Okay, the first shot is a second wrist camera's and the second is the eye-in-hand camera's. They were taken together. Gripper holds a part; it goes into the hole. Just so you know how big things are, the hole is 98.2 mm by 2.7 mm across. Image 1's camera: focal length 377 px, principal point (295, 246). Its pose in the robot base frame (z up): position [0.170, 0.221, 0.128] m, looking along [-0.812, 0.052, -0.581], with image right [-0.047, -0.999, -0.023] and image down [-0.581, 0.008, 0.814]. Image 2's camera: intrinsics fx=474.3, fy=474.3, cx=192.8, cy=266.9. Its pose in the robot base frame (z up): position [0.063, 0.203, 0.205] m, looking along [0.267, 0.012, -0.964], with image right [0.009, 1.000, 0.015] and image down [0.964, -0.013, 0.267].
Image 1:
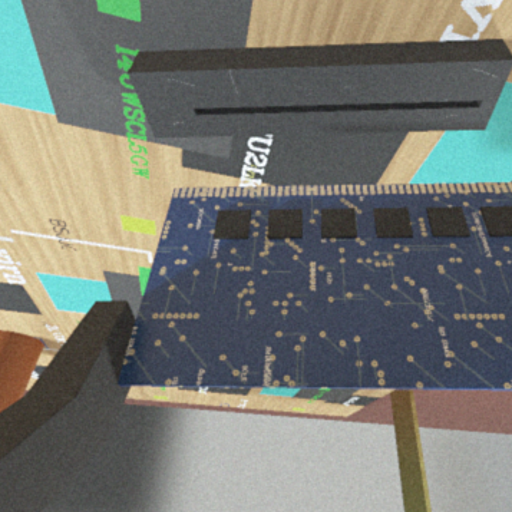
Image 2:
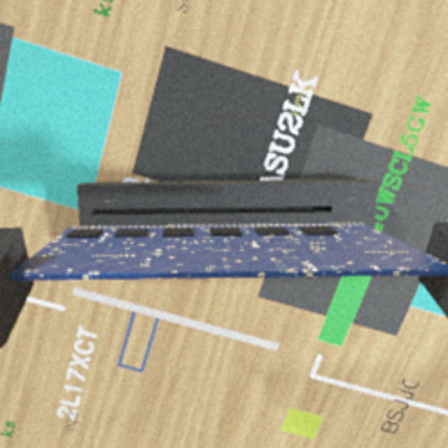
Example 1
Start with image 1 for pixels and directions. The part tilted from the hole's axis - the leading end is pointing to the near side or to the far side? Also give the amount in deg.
0.0°
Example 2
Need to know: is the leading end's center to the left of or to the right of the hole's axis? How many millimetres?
0 mm
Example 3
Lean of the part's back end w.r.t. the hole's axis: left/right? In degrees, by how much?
0.0°
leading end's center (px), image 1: (341, 186)
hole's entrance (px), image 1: (335, 108)
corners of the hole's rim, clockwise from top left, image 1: (197, 108), (478, 100), (475, 107), (199, 115)
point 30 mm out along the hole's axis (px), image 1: (339, 168)
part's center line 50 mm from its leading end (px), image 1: (352, 357)
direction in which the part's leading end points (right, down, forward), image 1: [0.02, -0.81, 0.58]
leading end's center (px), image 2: (217, 227)
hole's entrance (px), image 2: (212, 210)
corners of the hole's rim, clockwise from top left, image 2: (94, 208), (328, 205), (328, 212), (94, 215)
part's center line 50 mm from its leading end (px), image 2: (230, 267)
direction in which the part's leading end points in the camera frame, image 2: [-0.01, -0.27, 0.96]
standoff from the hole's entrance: 37 mm
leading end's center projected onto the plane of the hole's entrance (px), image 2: (211, 210)
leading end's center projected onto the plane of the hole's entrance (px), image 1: (336, 108)
